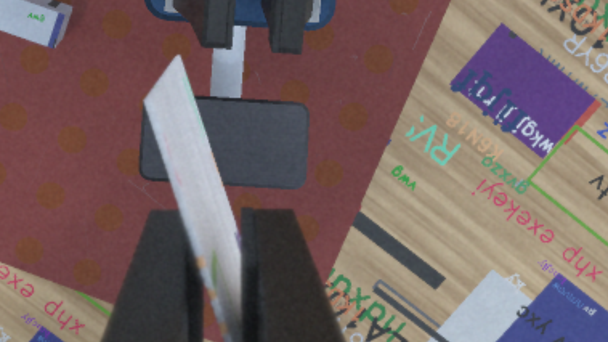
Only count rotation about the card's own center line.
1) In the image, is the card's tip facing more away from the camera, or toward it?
Away
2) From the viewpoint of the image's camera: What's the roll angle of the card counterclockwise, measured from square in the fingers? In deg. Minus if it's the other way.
18
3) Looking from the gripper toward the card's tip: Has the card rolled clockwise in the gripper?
No
